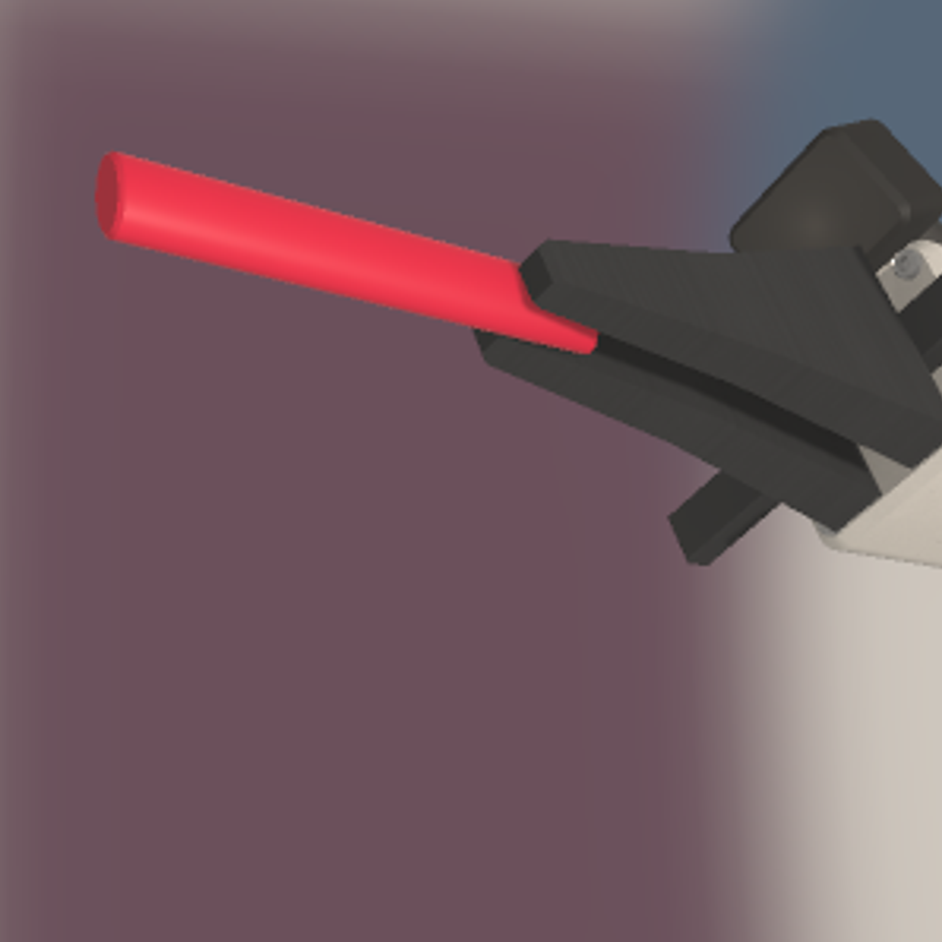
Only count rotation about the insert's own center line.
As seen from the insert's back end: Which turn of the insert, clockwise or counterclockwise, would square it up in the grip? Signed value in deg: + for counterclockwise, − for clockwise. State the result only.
-21

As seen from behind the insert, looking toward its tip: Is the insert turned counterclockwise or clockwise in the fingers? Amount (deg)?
Counterclockwise, 21 degrees

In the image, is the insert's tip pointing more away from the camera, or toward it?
Toward
